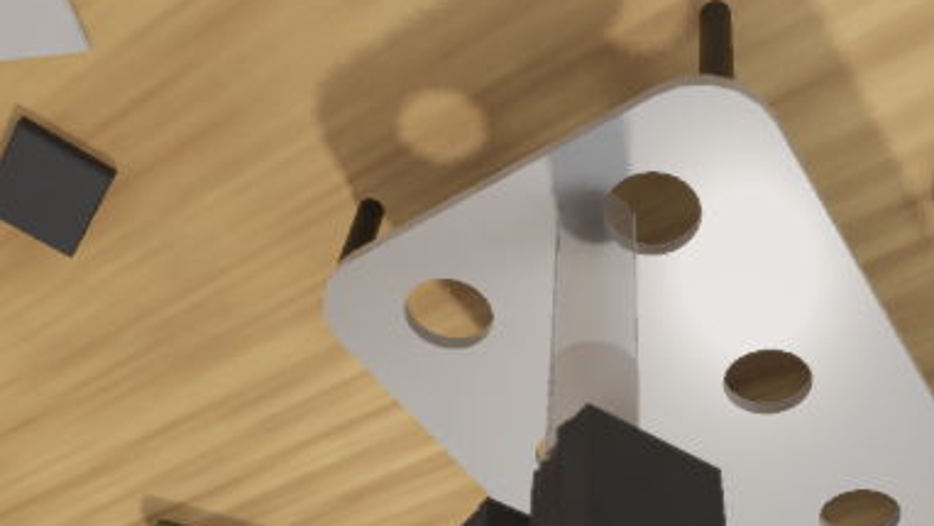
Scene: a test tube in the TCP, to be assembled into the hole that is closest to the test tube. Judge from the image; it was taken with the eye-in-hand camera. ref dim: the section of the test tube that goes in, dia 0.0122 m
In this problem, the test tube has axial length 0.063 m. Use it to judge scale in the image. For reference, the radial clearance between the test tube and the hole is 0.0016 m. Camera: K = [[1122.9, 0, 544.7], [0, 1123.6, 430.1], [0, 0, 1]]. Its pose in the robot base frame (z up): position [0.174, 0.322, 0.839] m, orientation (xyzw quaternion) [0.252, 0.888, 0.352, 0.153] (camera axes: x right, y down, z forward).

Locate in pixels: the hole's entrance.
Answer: [652, 214]

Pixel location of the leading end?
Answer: [596, 219]

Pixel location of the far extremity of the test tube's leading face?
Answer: [594, 245]

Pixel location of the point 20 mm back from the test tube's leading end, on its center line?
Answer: [594, 313]

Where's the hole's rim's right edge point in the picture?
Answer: [702, 218]

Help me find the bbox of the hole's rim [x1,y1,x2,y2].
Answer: [602, 171, 702, 255]

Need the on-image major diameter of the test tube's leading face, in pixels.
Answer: 71

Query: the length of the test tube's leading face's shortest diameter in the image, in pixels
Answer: 54

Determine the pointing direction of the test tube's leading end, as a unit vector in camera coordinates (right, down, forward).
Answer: [0.04, -0.79, 0.62]

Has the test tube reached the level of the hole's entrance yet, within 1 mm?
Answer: yes

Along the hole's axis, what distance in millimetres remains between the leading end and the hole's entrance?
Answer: 0.9 mm

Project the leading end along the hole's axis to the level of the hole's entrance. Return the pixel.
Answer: [596, 215]

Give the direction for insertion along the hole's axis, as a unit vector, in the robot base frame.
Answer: [0.00, 0.00, -1.00]

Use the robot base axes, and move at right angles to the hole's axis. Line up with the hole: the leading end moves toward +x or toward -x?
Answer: -x

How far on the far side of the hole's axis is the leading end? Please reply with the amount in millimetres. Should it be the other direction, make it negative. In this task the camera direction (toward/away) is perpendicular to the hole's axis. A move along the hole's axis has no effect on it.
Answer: 0.9

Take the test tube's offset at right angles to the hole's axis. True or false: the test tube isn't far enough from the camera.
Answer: False

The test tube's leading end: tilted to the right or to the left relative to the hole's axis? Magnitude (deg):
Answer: 3° left

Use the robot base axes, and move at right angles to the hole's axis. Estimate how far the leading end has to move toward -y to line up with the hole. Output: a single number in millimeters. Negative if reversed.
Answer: -4.2

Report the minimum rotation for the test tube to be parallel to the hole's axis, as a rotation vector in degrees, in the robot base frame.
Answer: [7, -1, 0]

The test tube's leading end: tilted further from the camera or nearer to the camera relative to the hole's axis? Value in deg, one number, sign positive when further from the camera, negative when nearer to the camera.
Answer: -7

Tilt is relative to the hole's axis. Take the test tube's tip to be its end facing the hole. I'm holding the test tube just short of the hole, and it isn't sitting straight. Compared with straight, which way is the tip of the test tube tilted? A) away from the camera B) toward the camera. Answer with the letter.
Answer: B
